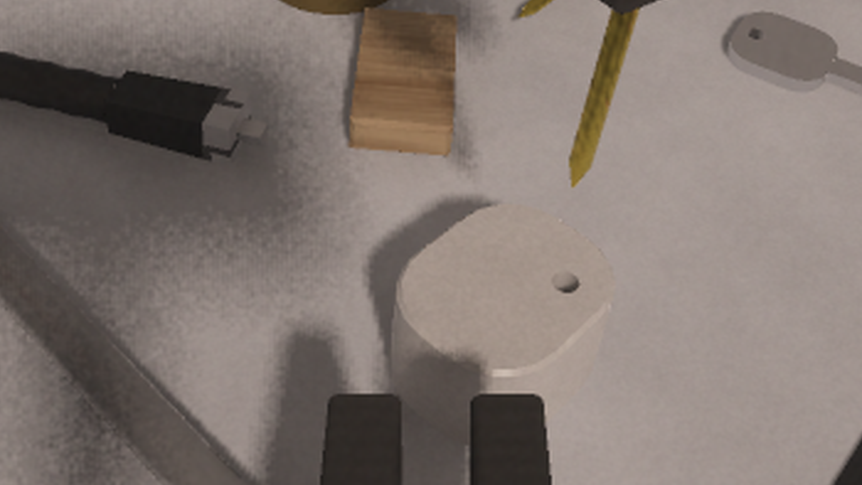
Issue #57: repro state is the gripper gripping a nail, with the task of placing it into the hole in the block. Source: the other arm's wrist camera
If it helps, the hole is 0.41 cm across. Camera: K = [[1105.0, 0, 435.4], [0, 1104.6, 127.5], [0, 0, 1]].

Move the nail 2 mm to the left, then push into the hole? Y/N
No. That move goes the wrong way. Swing the nail's upper end 2° to the left, pivoting on its bottom. Shift the nail 2 mm to the right. Then push it straight in.
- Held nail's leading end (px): [573, 186]
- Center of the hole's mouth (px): [565, 282]
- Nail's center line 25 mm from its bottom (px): [615, 45]
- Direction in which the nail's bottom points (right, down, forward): [-0.12, 0.72, 0.68]
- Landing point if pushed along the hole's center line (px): [551, 278]
